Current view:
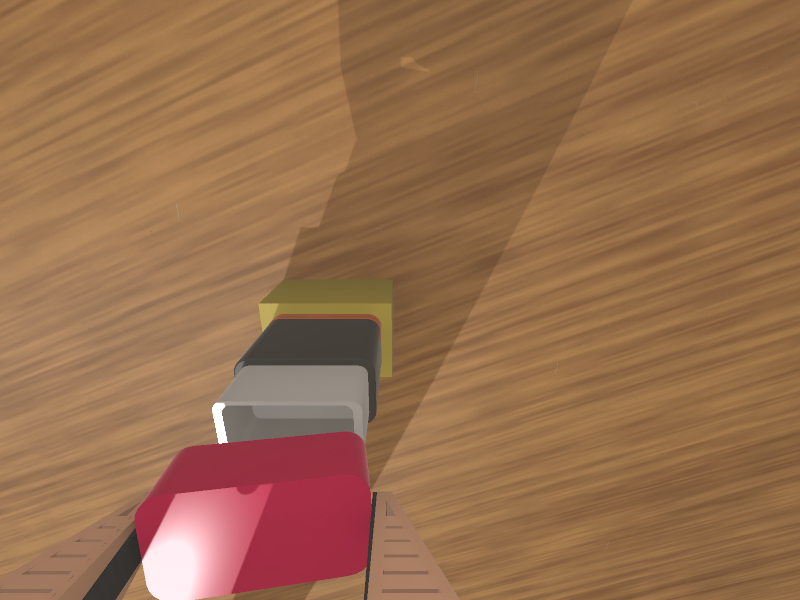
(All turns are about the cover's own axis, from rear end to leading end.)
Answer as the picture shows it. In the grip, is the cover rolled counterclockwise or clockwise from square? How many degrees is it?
counterclockwise, 1°
